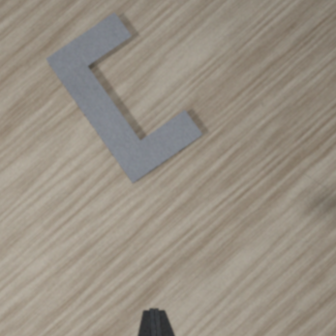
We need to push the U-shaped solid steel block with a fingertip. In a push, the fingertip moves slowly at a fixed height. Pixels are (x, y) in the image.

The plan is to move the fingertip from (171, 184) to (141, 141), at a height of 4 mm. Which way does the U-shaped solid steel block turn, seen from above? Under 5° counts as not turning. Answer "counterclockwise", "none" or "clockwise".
none
